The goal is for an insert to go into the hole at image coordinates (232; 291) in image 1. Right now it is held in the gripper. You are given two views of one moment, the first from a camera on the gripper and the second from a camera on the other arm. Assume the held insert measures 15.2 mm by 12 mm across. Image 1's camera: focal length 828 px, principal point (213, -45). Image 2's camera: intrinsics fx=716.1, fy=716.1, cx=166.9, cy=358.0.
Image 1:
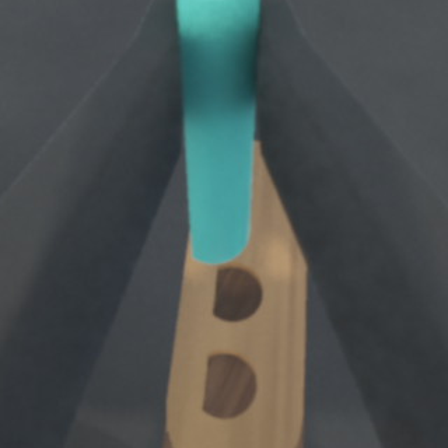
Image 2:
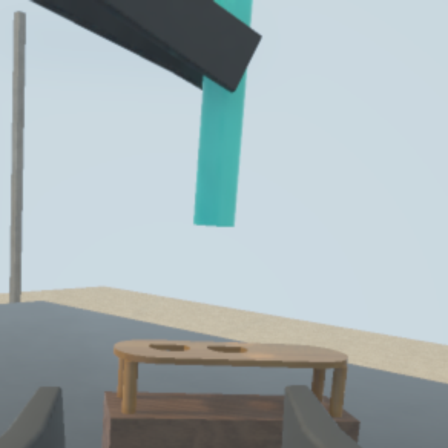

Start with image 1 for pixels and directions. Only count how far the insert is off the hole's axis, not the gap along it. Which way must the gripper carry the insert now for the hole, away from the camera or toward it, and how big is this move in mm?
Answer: Away from the camera, 8 mm.
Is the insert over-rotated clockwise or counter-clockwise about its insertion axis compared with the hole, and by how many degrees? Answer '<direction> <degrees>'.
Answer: counter-clockwise 6
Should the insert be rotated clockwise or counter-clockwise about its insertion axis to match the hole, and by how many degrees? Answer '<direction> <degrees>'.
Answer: clockwise 6
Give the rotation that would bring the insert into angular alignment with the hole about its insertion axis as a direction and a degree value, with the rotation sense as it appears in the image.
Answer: clockwise 6 deg
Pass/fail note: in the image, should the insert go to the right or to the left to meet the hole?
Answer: To the right
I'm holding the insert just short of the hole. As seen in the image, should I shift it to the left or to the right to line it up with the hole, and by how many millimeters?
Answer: To the right, 4 mm
